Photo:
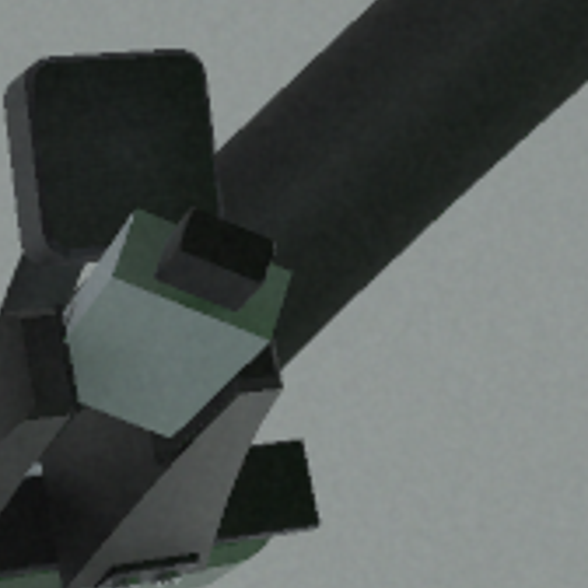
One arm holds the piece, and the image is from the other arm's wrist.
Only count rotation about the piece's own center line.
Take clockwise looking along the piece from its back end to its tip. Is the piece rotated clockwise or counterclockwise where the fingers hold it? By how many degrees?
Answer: counterclockwise, 29 deg

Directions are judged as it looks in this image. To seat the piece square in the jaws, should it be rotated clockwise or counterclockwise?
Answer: counterclockwise

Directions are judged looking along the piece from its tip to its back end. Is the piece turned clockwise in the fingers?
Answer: yes
